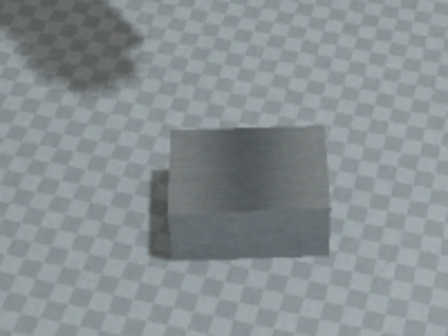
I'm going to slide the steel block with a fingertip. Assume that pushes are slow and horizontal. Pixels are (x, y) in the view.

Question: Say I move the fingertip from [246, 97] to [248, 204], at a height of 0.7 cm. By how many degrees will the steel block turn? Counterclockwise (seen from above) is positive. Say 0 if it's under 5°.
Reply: 0
